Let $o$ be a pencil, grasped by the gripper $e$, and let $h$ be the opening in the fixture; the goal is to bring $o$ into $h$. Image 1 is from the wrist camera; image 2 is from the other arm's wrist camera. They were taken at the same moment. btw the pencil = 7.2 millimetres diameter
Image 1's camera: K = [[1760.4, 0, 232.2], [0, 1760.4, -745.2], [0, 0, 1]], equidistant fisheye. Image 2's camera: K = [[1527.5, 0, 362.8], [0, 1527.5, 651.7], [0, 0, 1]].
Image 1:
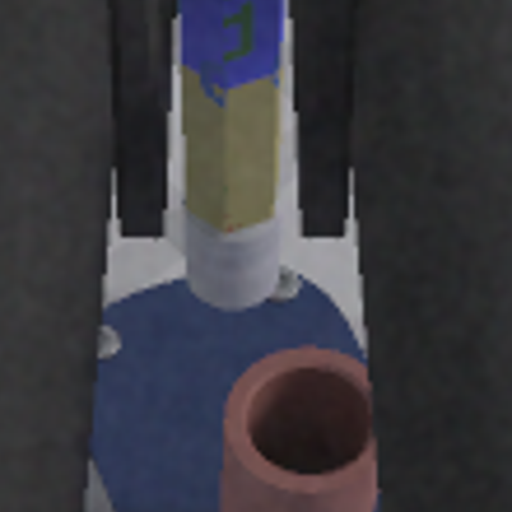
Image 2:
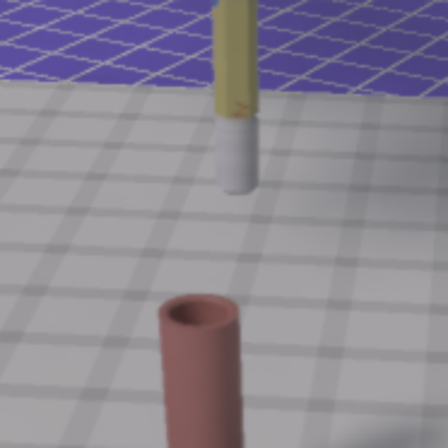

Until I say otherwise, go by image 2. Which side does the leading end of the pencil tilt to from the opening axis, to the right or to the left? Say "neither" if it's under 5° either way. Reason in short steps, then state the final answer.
Leading end at (237, 189)
20 mm back along its center line: (236, 70)
If it were straight, that would be at (233, 70)
The difference has a component of 2.3 px to the right
At about 6.16 px/mm, that's 2.3 / 6.16 = 0.4 mm
Its back end leans asin(0.4 / 20) = 1° that way, so its leading end points to the left
So: neither
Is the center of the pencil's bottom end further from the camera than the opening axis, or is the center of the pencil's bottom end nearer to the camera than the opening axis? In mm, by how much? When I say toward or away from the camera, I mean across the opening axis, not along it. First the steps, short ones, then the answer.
Image 2: leading end at (237, 189), opening at (198, 311)
Image 1: leading end at (232, 275), opening at (309, 418)
Let g be the gap along the axis, d the offset away from image 2's camera, and s the offset to the right in image 2
s ≈ 7.6 mm
In image 2 it looks 20.0 mm out along the axis: 0.9 g + 0.43 d - 0.01 s = 20.0
In image 1 it looks 10.8 mm out along the axis: 0.4 g - 0.78 d + 0.48 s = 10.8
Solving: g = 21.4 mm, d = 1.8 mm
So: Further, 1.8 mm
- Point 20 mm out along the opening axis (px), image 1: (323, 321)
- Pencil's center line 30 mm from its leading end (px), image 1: (232, 63)
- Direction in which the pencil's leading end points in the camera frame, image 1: [0.00, 0.88, 0.48]
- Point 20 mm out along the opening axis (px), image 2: (193, 202)
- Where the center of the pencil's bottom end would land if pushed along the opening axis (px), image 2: (241, 305)
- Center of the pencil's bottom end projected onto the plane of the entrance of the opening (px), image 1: (227, 383)
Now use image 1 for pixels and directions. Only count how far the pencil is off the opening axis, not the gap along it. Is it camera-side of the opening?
No.
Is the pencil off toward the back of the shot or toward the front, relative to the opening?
Toward the back
